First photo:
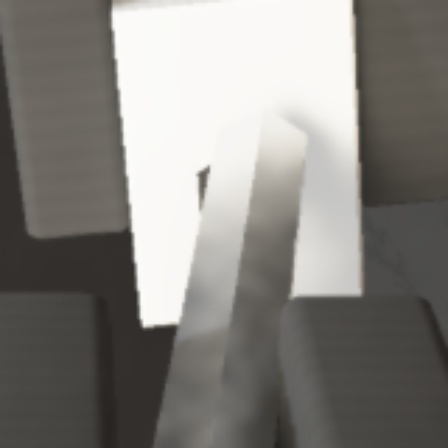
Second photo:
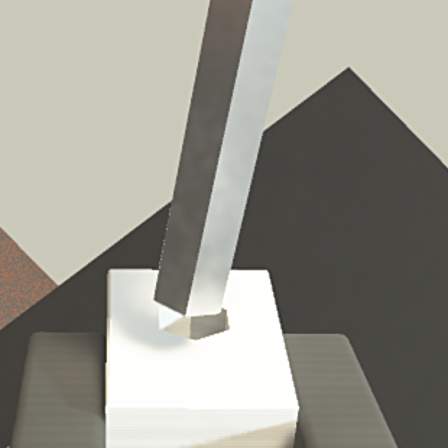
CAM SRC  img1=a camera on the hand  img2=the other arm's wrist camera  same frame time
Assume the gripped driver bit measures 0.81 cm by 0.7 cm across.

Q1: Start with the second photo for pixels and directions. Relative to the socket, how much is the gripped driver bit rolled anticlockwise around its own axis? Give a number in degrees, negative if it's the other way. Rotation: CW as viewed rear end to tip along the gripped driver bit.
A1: -7
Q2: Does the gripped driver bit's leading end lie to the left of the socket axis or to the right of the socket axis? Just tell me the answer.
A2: Left
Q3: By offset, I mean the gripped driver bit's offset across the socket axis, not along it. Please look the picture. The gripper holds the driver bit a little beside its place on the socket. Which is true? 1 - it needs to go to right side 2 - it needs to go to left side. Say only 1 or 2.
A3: 1
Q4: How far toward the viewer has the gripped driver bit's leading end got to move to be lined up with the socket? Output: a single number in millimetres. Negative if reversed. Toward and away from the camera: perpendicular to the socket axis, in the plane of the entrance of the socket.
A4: -5.6
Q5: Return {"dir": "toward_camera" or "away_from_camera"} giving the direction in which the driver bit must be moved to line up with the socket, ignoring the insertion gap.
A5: {"dir": "away_from_camera"}
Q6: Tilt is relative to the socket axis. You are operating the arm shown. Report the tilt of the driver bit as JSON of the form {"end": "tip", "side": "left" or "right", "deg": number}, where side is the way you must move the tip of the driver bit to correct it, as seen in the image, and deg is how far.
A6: {"end": "tip", "side": "right", "deg": 8}
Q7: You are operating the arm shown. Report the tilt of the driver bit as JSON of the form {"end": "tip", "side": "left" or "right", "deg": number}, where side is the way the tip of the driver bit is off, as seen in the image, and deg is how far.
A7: {"end": "tip", "side": "left", "deg": 8}
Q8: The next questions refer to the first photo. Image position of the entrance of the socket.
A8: (244, 193)
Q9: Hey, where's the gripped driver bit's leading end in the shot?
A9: (261, 153)
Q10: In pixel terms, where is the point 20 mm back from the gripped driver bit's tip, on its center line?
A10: (245, 256)
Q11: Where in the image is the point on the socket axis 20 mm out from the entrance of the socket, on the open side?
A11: (264, 293)
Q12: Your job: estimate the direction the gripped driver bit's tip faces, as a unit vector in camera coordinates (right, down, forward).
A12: [0.13, -0.50, 0.86]
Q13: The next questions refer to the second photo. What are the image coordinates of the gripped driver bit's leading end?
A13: (187, 300)
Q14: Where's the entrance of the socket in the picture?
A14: (193, 319)
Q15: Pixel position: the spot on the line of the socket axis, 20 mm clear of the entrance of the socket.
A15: (203, 147)
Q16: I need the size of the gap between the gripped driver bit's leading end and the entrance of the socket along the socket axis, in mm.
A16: 5.6
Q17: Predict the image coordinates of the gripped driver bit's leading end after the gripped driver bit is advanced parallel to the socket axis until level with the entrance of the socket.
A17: (184, 346)
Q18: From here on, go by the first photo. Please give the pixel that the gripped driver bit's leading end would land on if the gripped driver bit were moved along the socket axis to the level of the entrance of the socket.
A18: (255, 129)
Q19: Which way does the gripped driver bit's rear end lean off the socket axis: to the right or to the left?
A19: Left
